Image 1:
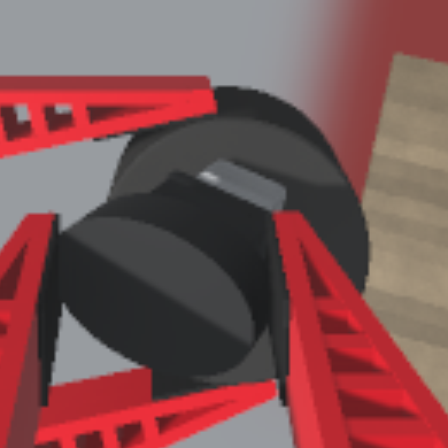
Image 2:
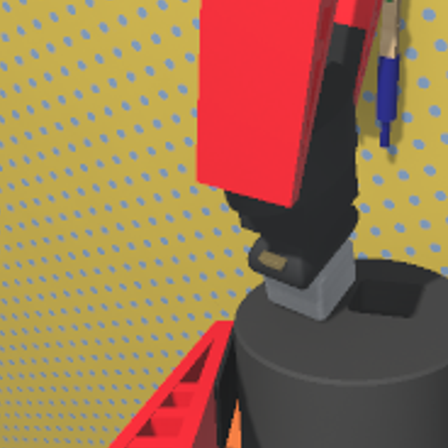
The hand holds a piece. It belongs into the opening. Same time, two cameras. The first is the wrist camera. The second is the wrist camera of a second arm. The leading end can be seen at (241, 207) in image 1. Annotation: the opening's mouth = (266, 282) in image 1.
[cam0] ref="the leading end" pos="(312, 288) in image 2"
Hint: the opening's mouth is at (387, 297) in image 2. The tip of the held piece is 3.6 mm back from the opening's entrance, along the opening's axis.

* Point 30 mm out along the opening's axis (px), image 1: (277, 342)
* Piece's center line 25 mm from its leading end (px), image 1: (201, 245)
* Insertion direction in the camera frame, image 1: [0.02, -0.07, 1.00]
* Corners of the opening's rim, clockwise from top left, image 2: (361, 278), (427, 285), (416, 319), (345, 311)
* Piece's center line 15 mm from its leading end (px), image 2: (305, 240)
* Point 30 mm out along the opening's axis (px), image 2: (388, 177)
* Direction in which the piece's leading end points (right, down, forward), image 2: [0.07, 0.81, 0.58]
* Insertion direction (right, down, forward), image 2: [0.01, 0.96, 0.29]
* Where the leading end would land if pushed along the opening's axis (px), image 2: (313, 302)
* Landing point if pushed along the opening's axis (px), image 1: (240, 202)

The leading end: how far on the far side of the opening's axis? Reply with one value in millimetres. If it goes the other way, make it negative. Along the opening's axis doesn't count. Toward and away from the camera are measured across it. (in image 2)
-1.6

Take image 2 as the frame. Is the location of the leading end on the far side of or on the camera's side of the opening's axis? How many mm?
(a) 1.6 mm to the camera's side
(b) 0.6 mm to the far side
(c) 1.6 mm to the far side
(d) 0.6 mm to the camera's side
a

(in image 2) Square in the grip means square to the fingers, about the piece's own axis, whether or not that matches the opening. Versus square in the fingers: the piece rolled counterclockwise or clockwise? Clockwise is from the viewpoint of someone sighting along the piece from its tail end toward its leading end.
Clockwise

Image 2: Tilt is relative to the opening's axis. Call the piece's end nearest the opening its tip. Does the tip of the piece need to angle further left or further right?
Further left

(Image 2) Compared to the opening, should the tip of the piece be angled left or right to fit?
Left.

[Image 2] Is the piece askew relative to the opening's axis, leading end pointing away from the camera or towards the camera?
Away

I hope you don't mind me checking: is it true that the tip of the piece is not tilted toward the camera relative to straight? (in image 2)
Yes

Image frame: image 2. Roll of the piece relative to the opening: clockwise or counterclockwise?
Clockwise

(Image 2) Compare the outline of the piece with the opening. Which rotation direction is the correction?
Counterclockwise
